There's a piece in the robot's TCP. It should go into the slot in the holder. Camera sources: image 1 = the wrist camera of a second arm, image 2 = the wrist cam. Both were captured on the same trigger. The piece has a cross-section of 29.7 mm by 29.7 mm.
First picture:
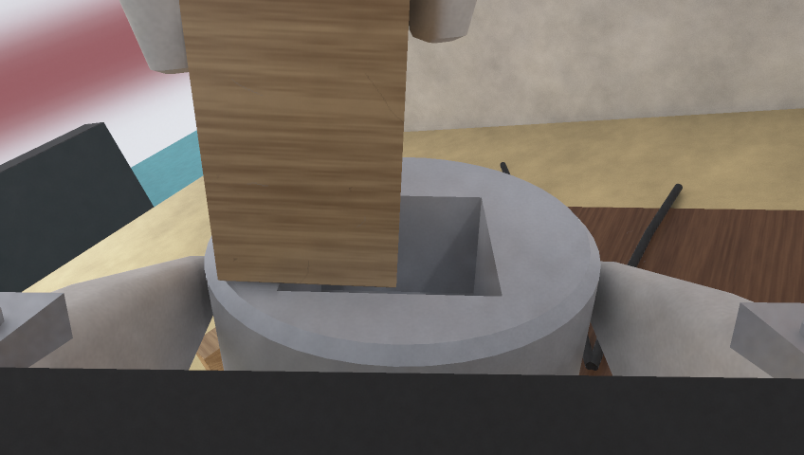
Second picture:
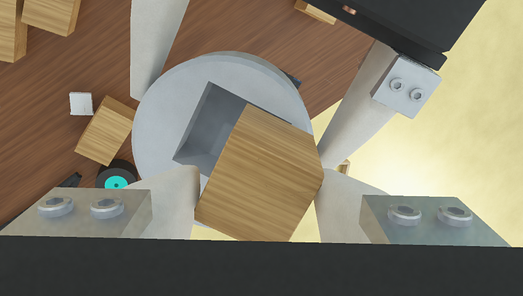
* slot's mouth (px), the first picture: [393, 237]
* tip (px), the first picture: [319, 240]
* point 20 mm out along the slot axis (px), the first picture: [394, 140]
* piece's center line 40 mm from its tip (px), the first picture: [312, 18]
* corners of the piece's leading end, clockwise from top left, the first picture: [259, 202], [398, 208], [396, 289], [218, 281]
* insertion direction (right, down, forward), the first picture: [-0.01, 0.88, 0.48]
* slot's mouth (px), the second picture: [230, 142]
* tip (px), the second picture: [264, 150]
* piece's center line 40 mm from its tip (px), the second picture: [257, 188]
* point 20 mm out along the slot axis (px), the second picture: [224, 158]
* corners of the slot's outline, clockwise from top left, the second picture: [208, 80], [292, 123], [250, 197], [171, 159]
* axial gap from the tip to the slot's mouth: 1.1 mm
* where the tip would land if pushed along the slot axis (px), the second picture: [264, 149]
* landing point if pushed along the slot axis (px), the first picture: [319, 245]

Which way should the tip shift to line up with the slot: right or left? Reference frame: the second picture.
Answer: left

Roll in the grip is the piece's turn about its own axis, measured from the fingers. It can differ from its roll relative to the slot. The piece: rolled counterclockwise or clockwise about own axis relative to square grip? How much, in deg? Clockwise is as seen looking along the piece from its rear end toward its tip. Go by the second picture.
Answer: clockwise, 24.5°

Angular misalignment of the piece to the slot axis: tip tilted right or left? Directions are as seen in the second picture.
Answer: right

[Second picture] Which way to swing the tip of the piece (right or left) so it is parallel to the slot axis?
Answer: left
